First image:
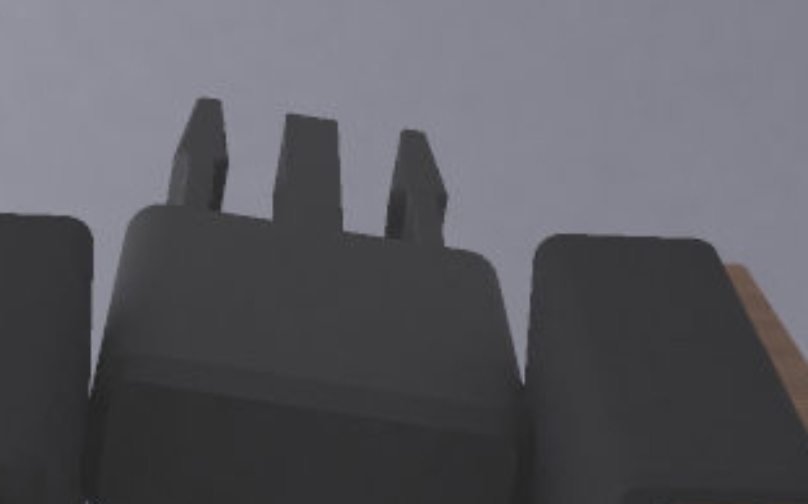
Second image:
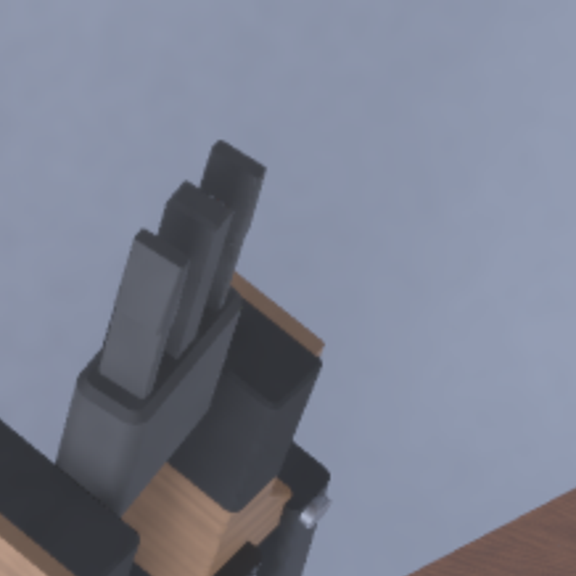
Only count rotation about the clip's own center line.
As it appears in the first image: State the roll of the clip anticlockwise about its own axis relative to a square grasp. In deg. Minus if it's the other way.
-7

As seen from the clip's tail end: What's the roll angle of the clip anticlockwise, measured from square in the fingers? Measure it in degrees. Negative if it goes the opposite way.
-7
